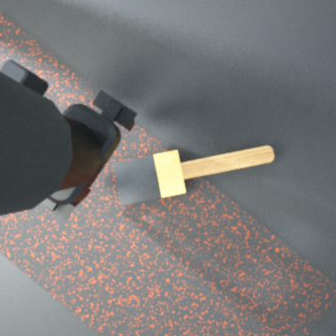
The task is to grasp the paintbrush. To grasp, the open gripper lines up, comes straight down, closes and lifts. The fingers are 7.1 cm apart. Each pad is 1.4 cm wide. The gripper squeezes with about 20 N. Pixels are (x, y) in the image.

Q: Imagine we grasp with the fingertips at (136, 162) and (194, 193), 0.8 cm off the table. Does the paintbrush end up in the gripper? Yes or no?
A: No
